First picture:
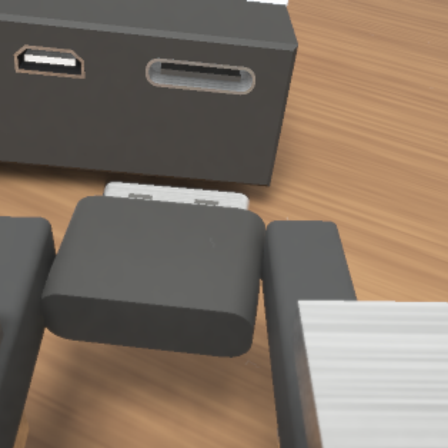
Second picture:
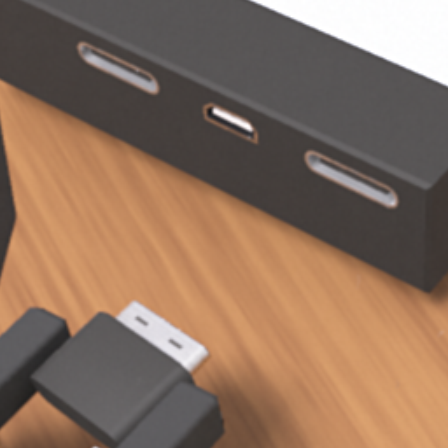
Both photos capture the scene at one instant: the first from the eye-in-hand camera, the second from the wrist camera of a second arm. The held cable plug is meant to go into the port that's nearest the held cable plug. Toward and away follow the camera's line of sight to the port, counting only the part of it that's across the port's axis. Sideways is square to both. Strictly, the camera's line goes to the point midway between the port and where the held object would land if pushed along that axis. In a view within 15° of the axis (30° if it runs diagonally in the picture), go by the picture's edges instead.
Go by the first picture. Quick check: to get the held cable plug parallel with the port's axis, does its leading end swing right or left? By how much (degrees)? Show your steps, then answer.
Leading end at (176,197)
20 mm back along its center line: (154,289)
If it were straight, that would be at (172,276)
The difference has a component of 18.7 px left
At about 7.37 px/mm, that's 18.7 / 7.37 = 2.5 mm
Its tail end leans asin(2.5 / 20) = 7° that way, so its leading end points right
Answer: 7° left
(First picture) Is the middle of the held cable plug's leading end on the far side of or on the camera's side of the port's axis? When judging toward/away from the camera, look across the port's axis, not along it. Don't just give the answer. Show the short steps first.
The first picture: leading end at (176,197), port at (200,76)
The second picture: leading end at (171,328), port at (350,179)
Let g be the gap along the axis, d the offset away from the first picture's camera, and s the offset to the right in the first picture
s ≈ -3.8 mm
In the first picture it looks 17.4 mm out along the axis: 0.36 g + 0.93 d + 0.03 s = 17.4
In the second picture it looks 47.0 mm out along the axis: 0.82 g + 0.48 d - 0.33 s = 47.0
Solving: g = 57.9 mm, d = -3.6 mm
Answer: camera's side
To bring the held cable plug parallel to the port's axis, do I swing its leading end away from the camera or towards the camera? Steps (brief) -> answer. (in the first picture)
If it were straight, the held cable plug would be seen about 31° from end-on
It's seen about 39° from end-on
Its tail end leans 39 - 31 = 8° away from the camera, so its leading end points towards the camera
Answer: away
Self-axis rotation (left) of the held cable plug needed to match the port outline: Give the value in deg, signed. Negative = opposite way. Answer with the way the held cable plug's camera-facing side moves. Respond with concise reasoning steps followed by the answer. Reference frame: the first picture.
Across its leading end, its midline runs from (106,191) to (248,203)
Matched to the port, that would run from (105,186) to (248,208)
So it's rolled about 5° left
Answer: -5
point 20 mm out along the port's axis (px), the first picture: (200,114)
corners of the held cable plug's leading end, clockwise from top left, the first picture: (104,180), (249,193), (247,214), (107,201)
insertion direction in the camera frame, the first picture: [0.01, -0.69, 0.72]
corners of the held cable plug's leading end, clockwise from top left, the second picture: (131,297), (207,348), (212,360), (137,309)
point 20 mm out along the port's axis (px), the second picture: (298,233)
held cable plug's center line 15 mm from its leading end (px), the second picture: (119,378)
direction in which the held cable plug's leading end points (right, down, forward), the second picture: [0.66, -0.68, 0.32]
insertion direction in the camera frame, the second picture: [0.58, -0.66, 0.49]
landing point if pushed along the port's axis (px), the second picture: (335,161)
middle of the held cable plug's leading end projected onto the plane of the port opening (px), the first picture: (184,60)
